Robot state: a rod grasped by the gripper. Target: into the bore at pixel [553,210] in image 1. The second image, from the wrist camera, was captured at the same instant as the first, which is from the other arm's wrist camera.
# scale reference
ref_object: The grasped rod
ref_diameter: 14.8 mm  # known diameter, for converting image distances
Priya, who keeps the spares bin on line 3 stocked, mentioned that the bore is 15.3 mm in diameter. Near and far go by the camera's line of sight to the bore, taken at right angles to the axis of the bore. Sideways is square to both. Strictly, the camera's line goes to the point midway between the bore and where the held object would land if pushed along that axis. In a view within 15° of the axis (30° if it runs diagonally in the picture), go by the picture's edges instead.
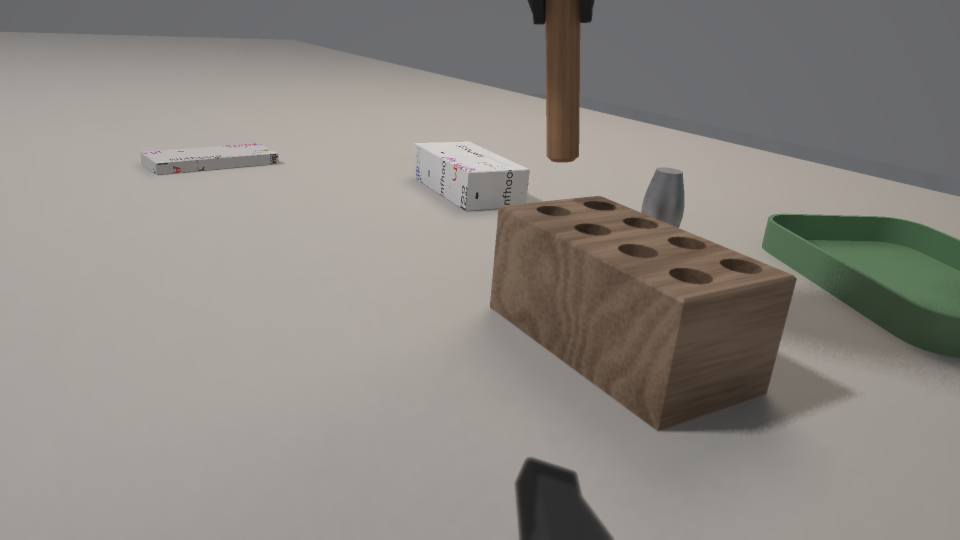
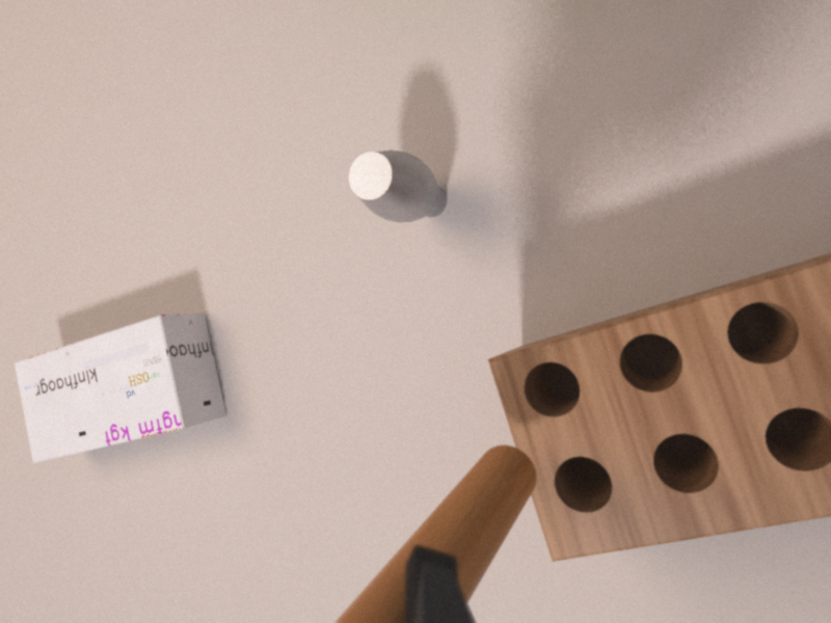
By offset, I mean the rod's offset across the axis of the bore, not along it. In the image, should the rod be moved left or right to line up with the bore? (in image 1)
Left
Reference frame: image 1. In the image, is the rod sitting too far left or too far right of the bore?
Right
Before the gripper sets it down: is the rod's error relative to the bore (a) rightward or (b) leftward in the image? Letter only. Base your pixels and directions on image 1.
a
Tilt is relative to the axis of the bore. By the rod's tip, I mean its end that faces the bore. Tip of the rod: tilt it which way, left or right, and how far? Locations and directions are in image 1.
7° to the left
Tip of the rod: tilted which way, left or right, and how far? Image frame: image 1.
7° to the right
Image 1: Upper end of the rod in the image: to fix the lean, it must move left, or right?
right
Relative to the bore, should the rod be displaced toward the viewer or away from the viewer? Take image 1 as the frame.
Toward the viewer
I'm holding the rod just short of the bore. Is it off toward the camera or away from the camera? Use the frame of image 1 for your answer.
It's off away from the camera.
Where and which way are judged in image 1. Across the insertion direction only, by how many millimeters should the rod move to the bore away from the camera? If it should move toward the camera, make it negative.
-17.4 mm
